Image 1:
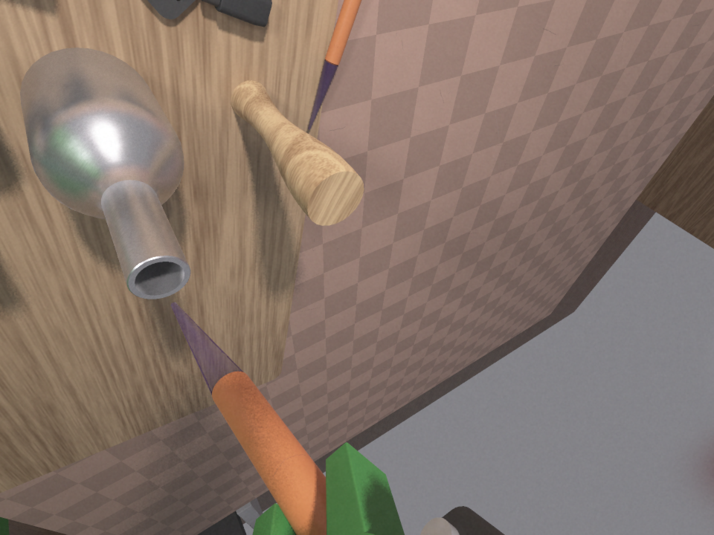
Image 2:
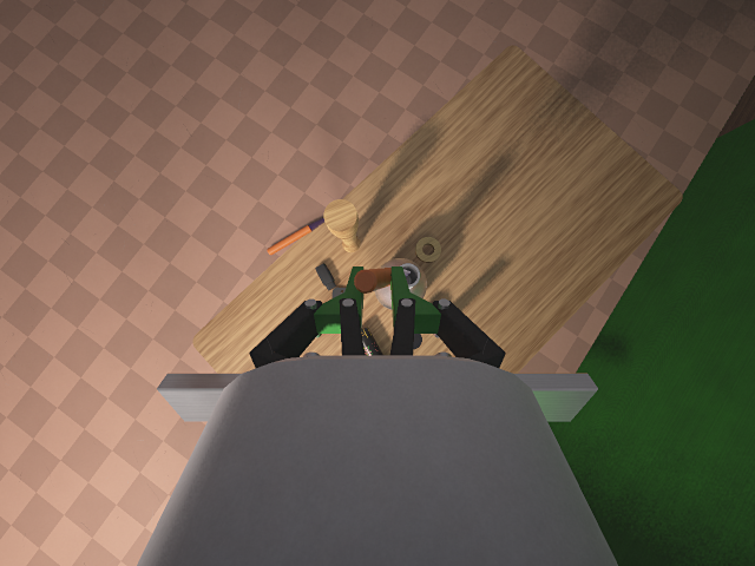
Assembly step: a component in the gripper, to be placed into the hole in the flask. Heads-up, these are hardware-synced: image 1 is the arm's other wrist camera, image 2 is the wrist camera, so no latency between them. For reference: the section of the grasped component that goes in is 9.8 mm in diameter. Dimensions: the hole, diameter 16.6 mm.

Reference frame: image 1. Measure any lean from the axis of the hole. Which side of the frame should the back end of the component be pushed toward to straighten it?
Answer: Left
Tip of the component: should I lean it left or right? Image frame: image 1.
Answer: Right.
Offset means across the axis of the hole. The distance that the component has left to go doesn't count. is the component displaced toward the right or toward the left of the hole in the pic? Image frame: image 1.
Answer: toward the right
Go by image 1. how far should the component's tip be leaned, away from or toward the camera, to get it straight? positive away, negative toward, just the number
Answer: -17.9°
